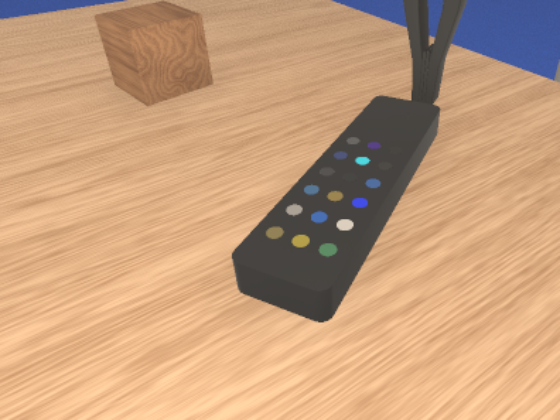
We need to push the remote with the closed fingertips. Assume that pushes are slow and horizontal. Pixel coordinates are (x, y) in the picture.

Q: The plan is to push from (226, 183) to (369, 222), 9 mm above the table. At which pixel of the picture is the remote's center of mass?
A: (359, 178)

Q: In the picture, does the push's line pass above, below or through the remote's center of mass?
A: Below it

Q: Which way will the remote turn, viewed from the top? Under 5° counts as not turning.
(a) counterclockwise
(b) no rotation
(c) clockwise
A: a
